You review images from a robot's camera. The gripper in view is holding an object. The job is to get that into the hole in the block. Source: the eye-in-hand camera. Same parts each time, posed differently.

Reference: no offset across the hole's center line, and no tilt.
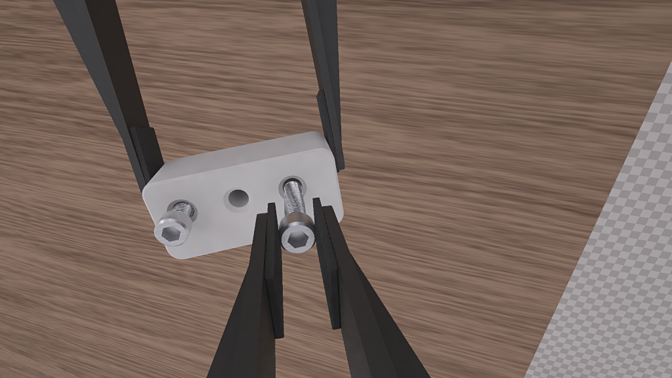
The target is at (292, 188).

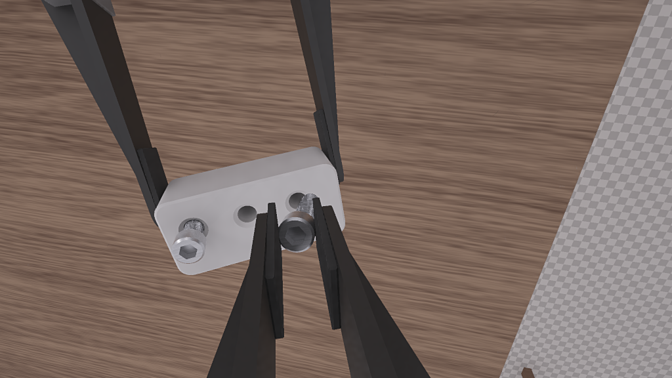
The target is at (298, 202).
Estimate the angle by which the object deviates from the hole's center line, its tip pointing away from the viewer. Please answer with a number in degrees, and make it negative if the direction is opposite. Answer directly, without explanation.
15
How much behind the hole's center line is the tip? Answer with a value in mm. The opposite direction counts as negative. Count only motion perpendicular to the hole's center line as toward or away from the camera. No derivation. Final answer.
-2
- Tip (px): (310, 201)
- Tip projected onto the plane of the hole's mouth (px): (307, 194)

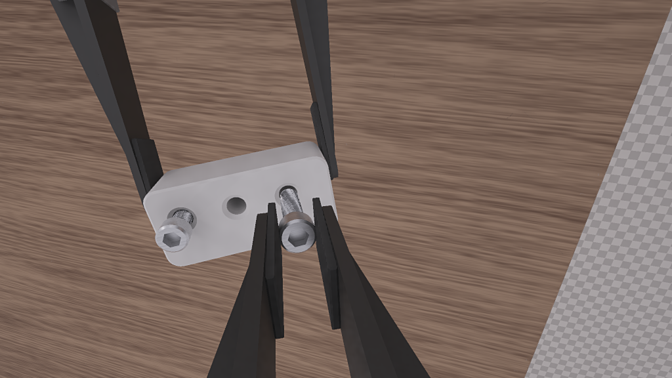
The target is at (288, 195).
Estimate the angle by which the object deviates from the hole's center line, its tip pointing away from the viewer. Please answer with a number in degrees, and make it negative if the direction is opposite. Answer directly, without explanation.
3
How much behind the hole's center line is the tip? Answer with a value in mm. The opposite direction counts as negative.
-2
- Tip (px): (288, 196)
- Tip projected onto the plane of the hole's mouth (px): (288, 192)

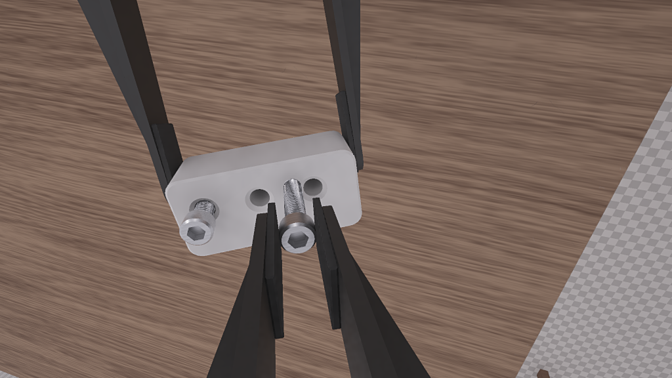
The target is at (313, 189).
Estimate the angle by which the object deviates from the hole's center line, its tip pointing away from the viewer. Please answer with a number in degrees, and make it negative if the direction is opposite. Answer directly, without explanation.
0
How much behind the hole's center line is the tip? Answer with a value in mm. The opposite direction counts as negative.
-3
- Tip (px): (292, 186)
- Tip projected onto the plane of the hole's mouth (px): (292, 186)

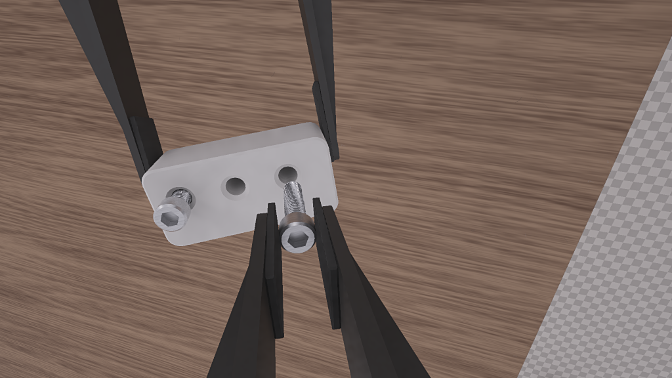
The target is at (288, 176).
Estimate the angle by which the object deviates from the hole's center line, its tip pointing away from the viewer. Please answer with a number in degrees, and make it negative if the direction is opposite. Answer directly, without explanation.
0
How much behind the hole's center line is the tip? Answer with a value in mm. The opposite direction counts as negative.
3
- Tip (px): (292, 189)
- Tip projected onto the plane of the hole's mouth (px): (292, 183)
